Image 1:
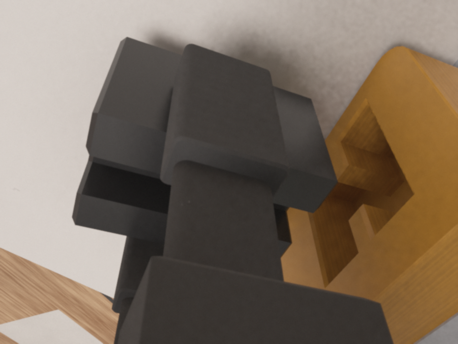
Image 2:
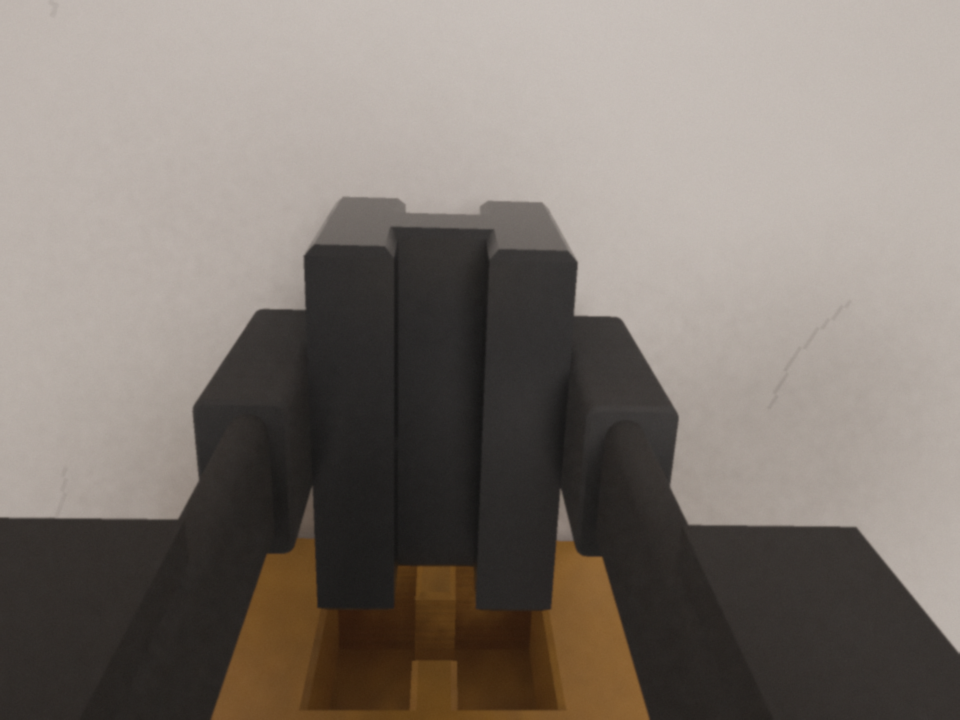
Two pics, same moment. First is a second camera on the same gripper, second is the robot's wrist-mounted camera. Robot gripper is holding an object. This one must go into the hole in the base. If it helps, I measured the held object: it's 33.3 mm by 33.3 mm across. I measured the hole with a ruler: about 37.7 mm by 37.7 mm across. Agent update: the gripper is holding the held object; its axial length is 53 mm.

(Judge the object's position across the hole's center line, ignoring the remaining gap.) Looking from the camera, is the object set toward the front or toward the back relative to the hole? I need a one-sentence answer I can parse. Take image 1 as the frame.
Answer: It is set toward the front.
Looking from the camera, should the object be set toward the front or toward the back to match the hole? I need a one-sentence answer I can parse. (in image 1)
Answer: It should be set toward the back.
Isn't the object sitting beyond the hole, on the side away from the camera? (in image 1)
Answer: No
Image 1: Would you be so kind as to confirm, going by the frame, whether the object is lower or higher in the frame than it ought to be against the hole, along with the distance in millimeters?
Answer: Lower, 1.4 mm
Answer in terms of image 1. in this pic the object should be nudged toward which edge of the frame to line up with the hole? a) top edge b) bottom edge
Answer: a
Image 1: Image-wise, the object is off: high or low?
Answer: Low
